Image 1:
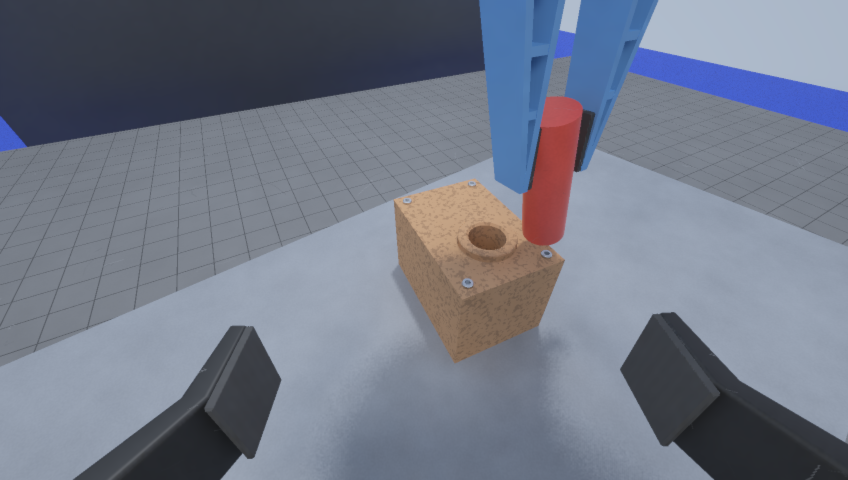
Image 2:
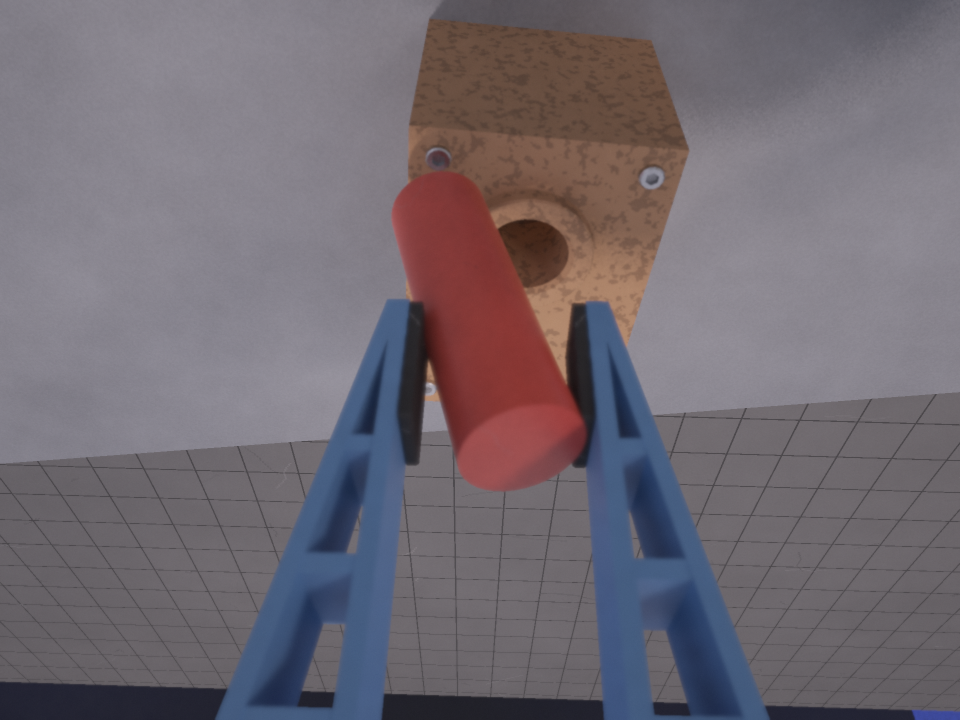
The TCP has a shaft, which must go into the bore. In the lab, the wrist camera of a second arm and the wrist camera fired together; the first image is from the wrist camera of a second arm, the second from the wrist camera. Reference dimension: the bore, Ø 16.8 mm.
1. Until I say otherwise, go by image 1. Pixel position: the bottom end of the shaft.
(542, 230)

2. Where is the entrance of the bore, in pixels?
(487, 235)

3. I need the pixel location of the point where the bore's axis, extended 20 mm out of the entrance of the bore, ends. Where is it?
(493, 197)

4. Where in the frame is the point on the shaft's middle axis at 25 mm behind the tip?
(546, 184)

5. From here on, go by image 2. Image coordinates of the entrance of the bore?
(526, 258)

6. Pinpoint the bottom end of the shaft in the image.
(438, 213)

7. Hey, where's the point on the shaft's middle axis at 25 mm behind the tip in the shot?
(470, 304)

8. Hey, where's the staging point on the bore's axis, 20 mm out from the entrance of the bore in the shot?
(528, 327)

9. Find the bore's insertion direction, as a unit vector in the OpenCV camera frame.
[0.02, -0.71, 0.70]

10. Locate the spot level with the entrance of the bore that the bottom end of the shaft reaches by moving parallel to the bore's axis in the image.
(441, 190)

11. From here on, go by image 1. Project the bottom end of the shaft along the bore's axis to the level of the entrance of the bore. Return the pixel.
(538, 243)

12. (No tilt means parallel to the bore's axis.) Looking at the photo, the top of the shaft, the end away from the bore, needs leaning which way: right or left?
right

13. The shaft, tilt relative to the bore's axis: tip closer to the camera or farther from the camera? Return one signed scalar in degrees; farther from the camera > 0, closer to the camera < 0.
12

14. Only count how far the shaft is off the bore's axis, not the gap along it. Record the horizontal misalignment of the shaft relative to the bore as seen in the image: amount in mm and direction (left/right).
21.8 mm right

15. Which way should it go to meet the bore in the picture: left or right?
Left

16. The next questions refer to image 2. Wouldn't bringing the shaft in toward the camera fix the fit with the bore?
No

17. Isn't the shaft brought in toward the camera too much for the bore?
Yes
